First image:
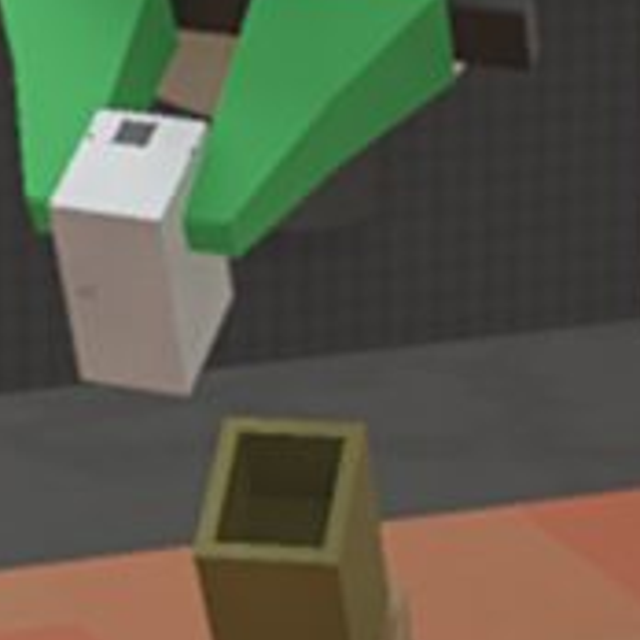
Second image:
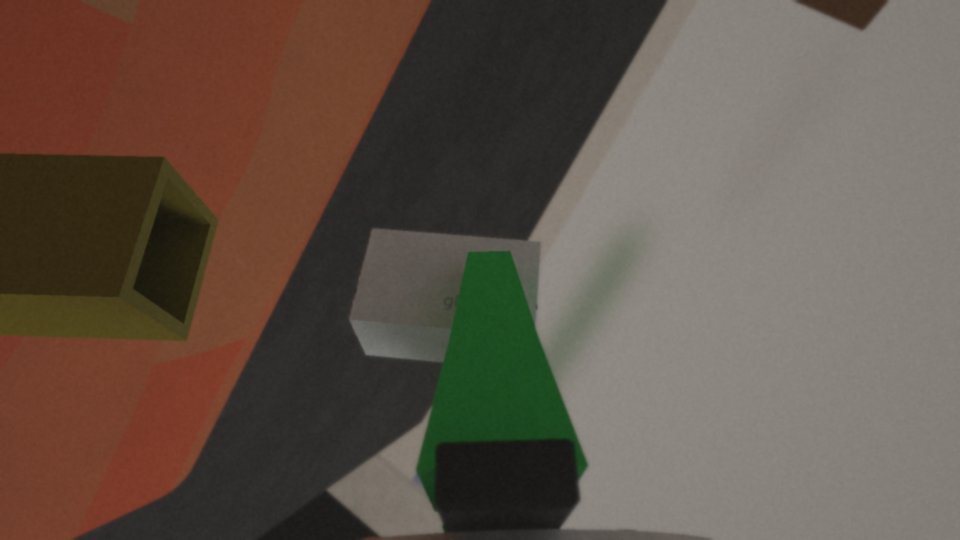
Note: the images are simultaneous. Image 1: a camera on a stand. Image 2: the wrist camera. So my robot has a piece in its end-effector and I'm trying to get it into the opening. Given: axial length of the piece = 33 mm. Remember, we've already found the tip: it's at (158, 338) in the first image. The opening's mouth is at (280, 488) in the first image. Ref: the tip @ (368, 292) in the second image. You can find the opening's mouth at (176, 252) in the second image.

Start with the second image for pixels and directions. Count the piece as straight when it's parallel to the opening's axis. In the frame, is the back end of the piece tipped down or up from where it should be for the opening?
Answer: down
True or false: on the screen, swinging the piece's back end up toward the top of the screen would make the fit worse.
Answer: False
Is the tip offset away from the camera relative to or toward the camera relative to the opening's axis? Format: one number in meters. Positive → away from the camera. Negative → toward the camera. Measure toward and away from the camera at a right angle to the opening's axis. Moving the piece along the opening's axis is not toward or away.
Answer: +0.013
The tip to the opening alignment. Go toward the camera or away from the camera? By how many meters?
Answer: Toward, 0.013 m
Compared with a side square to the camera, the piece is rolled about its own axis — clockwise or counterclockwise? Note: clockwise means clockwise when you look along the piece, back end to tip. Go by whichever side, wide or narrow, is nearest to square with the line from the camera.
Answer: Clockwise
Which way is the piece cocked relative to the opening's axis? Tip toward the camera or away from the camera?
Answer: Away
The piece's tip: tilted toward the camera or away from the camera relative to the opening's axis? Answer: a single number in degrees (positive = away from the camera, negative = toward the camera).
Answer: +2
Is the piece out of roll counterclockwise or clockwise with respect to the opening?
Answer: Clockwise
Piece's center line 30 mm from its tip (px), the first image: (132, 181)
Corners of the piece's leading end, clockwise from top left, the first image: (129, 282), (232, 297), (188, 396), (82, 380)
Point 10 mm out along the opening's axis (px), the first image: (272, 445)
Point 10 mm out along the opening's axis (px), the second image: (231, 254)
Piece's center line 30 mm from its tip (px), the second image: (519, 305)
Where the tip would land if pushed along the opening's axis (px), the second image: (210, 287)
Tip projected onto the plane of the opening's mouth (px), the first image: (188, 479)
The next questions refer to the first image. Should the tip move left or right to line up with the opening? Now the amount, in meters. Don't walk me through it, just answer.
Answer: Right, 0.013 m
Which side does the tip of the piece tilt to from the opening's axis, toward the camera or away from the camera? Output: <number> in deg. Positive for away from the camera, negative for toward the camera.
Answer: -3
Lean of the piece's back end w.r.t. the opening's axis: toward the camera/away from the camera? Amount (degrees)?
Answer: Away, 3°
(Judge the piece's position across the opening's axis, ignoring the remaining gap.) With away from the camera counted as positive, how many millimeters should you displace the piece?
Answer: -5 mm
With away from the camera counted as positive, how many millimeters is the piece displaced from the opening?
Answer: 5 mm
